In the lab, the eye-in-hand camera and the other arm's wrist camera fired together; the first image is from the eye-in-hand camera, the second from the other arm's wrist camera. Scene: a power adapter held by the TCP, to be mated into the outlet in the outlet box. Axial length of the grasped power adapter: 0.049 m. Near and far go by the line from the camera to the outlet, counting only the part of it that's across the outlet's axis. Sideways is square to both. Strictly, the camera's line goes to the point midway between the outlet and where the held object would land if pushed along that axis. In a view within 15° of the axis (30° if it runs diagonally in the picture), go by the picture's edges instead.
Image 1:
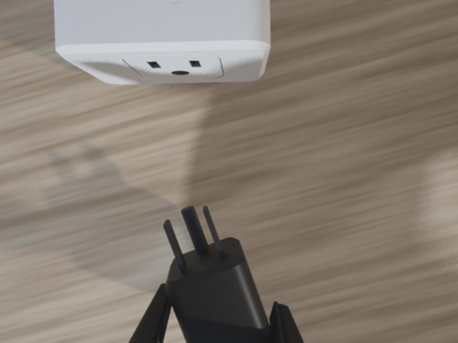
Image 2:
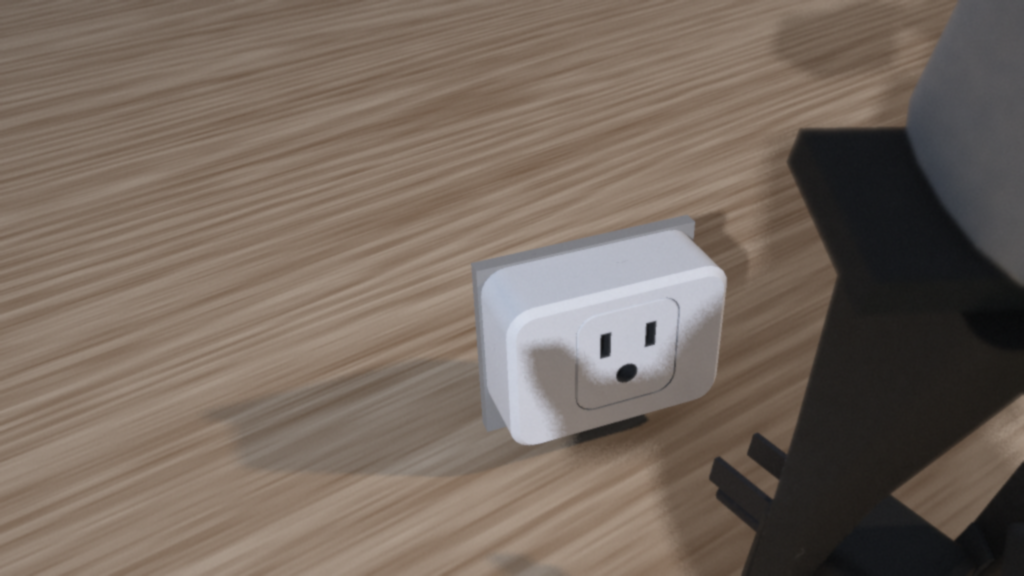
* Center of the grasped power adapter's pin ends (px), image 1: (186, 211)
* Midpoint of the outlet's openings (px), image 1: (177, 68)
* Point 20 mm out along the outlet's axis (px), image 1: (178, 130)
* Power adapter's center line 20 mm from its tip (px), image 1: (207, 267)
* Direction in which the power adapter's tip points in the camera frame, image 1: [-0.33, -0.94, -0.11]
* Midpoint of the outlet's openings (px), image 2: (627, 355)
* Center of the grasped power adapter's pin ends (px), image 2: (727, 470)
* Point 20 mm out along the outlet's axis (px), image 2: (663, 403)
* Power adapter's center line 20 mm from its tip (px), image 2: (800, 530)
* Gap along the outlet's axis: 0.046 m
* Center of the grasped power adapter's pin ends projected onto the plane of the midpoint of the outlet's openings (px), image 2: (634, 350)
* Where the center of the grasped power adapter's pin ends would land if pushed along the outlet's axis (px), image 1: (183, 67)

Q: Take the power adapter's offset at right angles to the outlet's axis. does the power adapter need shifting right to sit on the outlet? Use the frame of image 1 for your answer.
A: no

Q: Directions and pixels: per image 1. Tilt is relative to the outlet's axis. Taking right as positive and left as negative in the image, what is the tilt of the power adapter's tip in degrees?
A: -19°

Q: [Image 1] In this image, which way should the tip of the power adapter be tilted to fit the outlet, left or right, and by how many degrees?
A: Right, 19 degrees

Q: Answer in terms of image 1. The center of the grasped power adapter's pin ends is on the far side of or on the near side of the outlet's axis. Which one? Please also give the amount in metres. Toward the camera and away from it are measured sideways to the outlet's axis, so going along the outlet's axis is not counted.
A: 0.001 m to the near side
